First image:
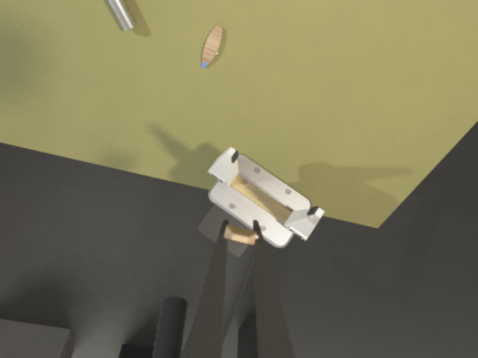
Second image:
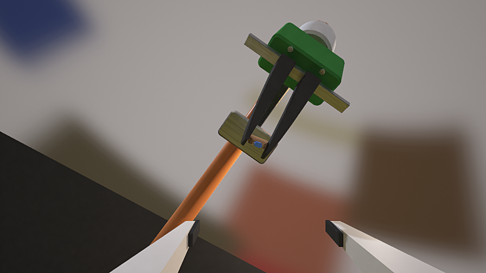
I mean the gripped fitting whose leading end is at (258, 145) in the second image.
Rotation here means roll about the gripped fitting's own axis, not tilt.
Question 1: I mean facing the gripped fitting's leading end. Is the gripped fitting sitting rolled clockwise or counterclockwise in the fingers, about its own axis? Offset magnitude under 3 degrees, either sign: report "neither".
Counterclockwise
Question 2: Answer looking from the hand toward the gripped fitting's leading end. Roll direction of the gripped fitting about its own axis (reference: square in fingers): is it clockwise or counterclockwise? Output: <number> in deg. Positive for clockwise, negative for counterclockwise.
13
